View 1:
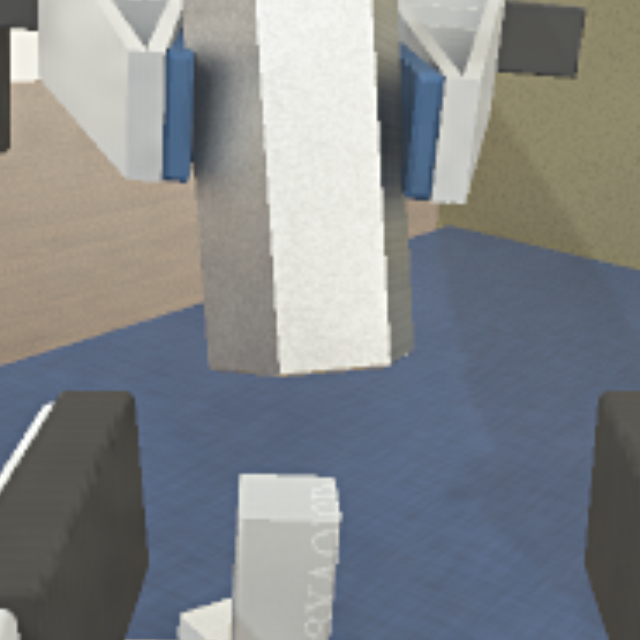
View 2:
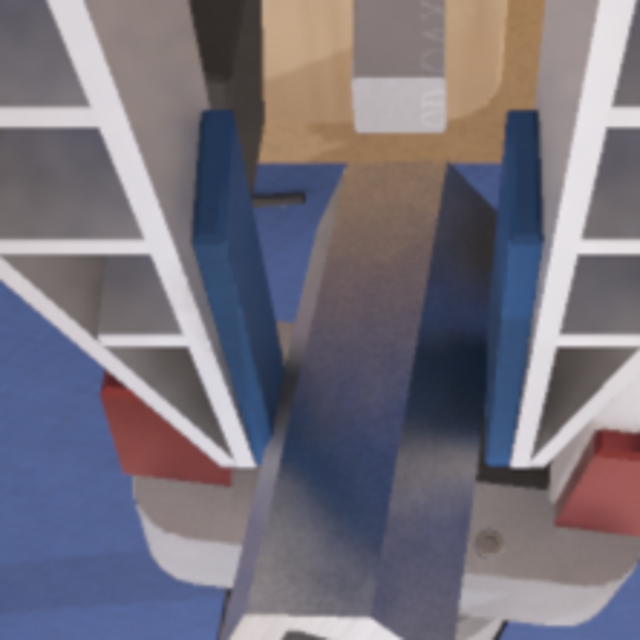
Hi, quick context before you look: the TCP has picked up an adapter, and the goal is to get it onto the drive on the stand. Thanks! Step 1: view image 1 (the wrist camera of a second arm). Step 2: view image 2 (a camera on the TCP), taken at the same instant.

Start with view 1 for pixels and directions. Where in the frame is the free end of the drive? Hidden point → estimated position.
[288, 497]
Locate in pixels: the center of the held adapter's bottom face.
[313, 361]
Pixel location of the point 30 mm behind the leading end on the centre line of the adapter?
[293, 24]
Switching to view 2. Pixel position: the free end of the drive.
[399, 106]
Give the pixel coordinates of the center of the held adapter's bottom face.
[411, 222]
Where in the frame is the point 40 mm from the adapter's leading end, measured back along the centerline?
[349, 563]
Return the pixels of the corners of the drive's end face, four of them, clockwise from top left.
[351, 78], [446, 78], [444, 133], [355, 133]
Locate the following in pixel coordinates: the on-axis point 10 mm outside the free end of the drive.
[398, 188]
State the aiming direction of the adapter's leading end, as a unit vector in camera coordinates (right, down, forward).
[0.12, -0.79, 0.60]
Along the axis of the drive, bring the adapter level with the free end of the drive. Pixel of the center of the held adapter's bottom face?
[412, 106]
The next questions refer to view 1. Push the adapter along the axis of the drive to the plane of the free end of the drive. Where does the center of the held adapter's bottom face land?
[302, 497]
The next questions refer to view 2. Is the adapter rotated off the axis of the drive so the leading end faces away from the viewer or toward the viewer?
Away
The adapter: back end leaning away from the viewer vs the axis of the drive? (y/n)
No
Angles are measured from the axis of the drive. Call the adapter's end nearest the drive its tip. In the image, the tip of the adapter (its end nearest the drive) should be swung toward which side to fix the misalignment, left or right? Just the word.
left
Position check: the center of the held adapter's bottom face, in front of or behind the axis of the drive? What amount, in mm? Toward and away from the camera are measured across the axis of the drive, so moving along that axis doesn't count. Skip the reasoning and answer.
0 mm
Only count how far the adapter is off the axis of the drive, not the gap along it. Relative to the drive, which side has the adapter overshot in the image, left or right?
Right
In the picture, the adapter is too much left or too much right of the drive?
Too much right
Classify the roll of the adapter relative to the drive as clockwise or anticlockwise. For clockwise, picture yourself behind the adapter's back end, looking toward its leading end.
Clockwise
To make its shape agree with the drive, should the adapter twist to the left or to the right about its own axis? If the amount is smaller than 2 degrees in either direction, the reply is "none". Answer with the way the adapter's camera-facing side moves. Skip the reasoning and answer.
Left
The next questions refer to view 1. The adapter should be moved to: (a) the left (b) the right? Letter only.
a
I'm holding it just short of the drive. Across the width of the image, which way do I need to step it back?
To the left.
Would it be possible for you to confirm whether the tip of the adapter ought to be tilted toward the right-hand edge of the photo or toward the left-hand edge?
It ought to be tilted toward the left-hand edge.
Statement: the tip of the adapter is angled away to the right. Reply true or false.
true
